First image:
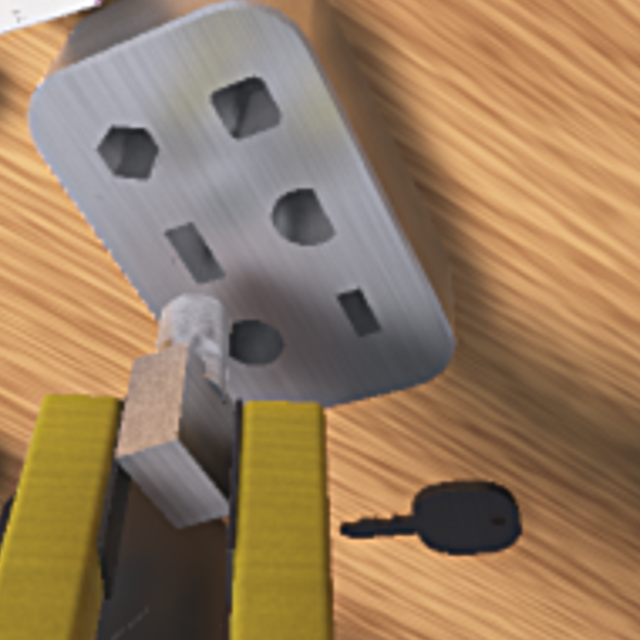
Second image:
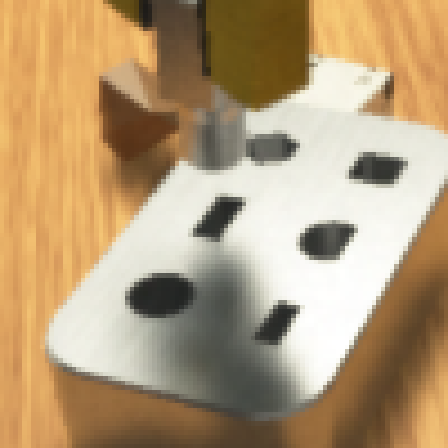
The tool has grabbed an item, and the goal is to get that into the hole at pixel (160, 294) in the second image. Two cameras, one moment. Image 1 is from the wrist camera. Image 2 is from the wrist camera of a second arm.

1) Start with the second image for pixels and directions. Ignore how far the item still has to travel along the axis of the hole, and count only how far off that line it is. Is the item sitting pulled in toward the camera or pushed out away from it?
Pushed out away from the camera, 18 mm.

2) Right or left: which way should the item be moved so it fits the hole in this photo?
left

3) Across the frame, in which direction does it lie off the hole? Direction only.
right

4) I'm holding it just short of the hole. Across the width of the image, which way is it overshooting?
To the right.

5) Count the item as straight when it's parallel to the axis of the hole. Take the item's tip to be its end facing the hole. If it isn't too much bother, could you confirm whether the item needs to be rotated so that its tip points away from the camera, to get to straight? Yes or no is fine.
No

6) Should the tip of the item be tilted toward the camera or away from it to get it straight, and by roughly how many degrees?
Toward the camera, 4°
